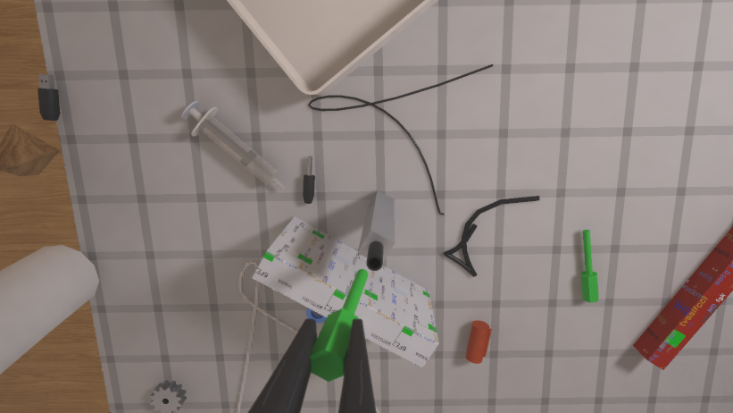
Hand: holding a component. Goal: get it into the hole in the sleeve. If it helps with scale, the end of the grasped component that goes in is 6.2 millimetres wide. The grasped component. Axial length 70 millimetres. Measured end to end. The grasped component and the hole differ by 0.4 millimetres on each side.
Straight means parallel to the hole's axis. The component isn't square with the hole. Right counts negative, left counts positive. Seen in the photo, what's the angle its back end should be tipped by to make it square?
-6.3°

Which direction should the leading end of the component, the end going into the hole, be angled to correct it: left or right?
left

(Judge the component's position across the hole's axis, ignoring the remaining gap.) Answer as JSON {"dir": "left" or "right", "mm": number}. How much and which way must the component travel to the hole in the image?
{"dir": "right", "mm": 6}

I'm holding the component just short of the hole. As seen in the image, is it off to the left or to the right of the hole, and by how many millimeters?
To the left, 6 mm

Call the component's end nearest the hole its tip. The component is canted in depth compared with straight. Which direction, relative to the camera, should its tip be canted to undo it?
Away from the camera

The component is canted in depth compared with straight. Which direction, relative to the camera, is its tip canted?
Toward the camera

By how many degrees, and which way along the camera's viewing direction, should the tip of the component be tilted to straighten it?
5.5° away from the camera

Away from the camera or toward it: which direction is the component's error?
Toward the camera.

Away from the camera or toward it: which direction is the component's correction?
Away from the camera.
